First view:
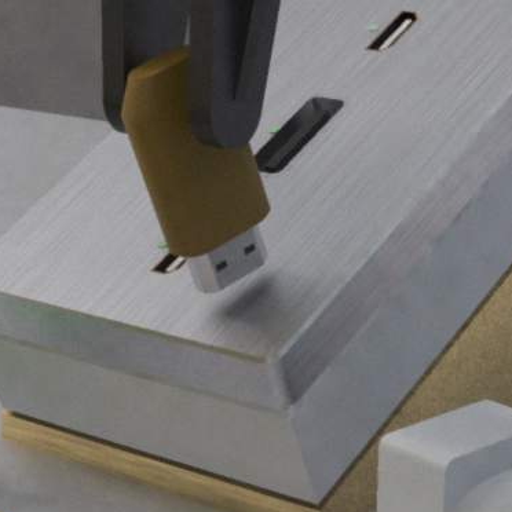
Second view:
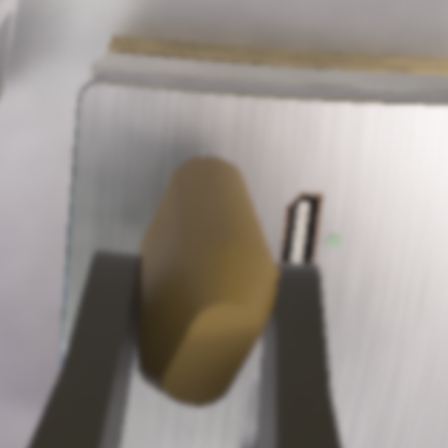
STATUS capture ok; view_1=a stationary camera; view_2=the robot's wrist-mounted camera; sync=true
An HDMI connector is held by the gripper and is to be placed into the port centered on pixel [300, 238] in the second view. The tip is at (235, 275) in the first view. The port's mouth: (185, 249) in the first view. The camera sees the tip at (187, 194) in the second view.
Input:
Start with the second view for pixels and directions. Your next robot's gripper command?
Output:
Swing the HDMI connector's back end 6° left and 7° towards the camera, pivoting on its tip. Twist it 18° counterclockwise, as seen from its back end. Shift the HDMI connector 16 mm right and 9 mm away from the camera. Then push it straight in.
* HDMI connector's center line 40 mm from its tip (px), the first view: (166, 70)
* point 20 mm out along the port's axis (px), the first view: (154, 160)
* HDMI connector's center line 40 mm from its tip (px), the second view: (210, 349)
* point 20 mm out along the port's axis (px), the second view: (314, 290)
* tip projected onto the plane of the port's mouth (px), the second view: (188, 189)
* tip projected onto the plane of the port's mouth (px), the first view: (239, 288)
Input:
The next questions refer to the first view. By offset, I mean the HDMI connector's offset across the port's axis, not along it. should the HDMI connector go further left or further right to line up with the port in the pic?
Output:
further left
